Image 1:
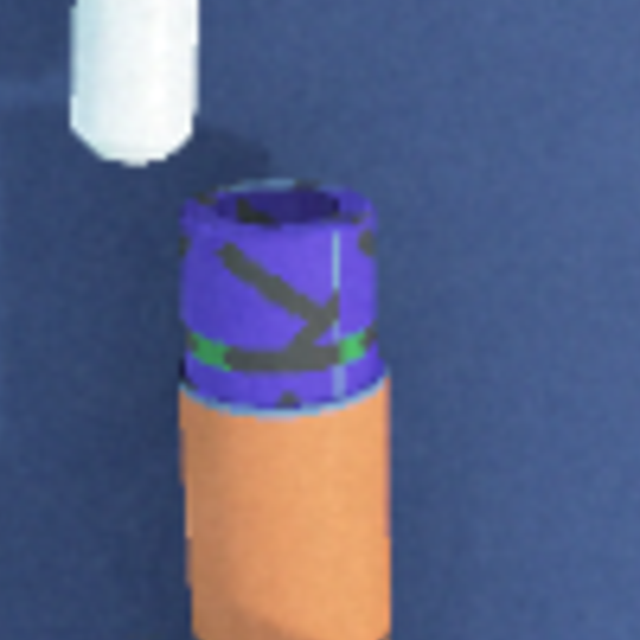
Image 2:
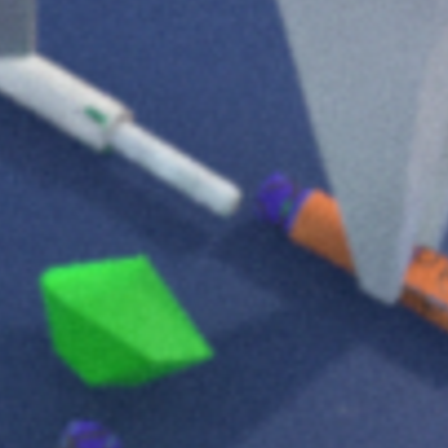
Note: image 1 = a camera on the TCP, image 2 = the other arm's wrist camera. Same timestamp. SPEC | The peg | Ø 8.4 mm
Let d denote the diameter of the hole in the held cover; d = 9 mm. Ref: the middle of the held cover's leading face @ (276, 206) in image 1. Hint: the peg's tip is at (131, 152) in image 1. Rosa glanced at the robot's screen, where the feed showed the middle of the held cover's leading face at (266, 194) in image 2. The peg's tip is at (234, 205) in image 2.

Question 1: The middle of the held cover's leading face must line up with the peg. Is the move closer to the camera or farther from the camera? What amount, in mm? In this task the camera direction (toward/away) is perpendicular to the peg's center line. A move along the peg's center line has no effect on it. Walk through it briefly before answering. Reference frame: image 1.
Image 1: leading end at (276, 206), peg at (131, 152)
Image 2: leading end at (266, 194), peg at (234, 205)
Let g be the gap along the axis, d the offset away from image 1's camera, and s the offset to the right in image 1
s ≈ 10.2 mm
In image 1 it looks 3.4 mm out along the axis: 0.96 g - 0.26 d + 0.01 s = 3.4
In image 2 it looks -7.4 mm across the axis (down is positive): 0.64 d - 0.77 s = -7.4
Solving: g = 3.6 mm, d = 0.7 mm
Final answer: 0.7 mm closer
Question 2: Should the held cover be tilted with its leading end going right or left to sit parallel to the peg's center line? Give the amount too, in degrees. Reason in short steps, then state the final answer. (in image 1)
Leading end at (276, 206)
30 mm back along its center line: (289, 583)
If it were straight, that would be at (257, 584)
The difference has a component of 32.1 px right
At about 13.45 px/mm, that's 32.1 / 13.45 = 2.4 mm
Its tail end leans asin(2.4 / 30) = 5° that way, so its leading end points left
Final answer: 5° right
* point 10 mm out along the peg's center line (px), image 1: (126, 289)
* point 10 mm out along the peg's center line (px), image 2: (263, 223)
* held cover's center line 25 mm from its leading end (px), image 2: (343, 235)
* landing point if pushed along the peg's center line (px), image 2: (256, 188)
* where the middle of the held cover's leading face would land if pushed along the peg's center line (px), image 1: (278, 157)
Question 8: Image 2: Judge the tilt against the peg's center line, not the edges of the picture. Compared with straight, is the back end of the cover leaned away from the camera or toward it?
Away from the camera
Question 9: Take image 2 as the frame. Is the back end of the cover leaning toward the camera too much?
No
